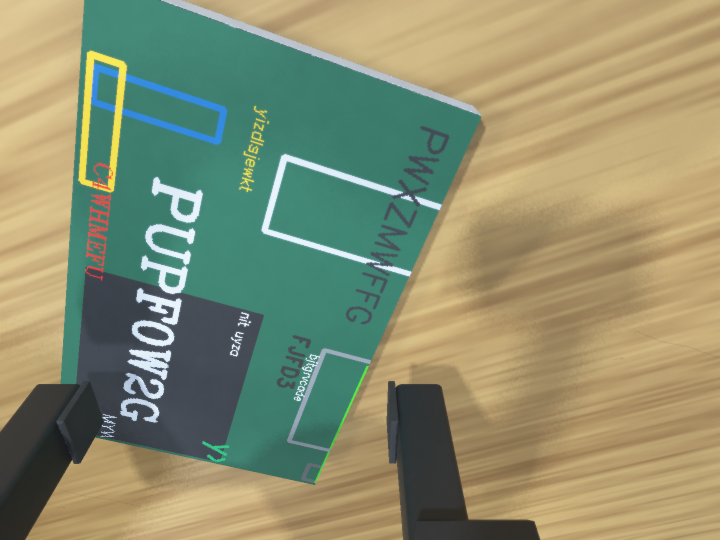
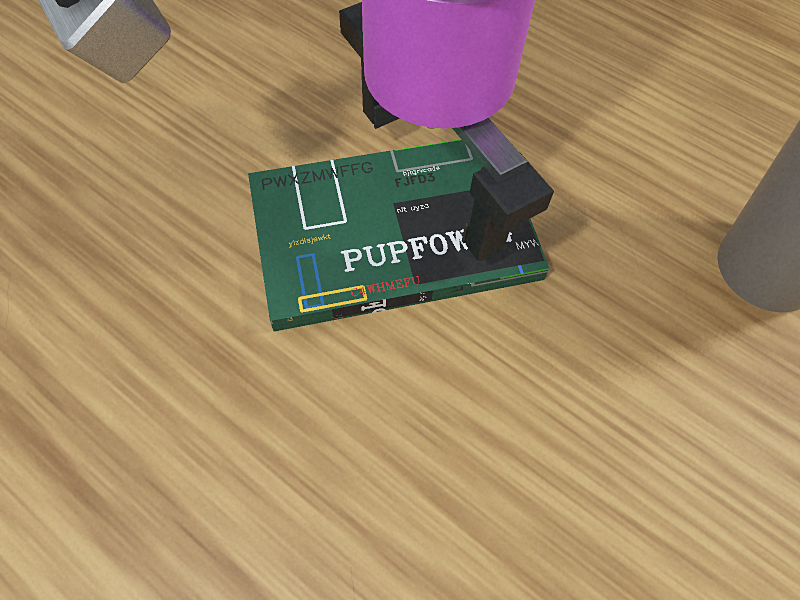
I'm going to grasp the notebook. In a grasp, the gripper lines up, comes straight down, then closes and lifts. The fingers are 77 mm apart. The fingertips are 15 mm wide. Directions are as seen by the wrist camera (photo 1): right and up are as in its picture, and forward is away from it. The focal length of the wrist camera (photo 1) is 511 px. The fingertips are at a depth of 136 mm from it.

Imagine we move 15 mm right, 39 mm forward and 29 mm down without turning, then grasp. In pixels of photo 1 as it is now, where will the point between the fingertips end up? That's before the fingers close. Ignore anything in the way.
(311, 457)

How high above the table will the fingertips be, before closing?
8 mm

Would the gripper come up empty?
Yes
